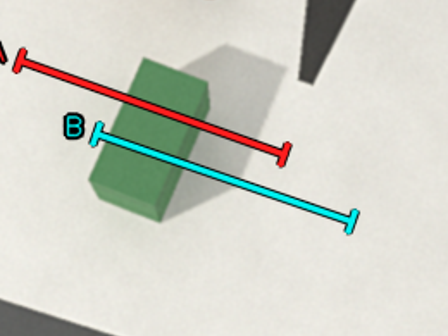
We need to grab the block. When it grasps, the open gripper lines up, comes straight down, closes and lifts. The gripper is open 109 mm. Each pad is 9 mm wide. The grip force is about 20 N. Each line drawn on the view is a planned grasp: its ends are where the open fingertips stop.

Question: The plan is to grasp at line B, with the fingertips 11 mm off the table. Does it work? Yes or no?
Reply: Yes
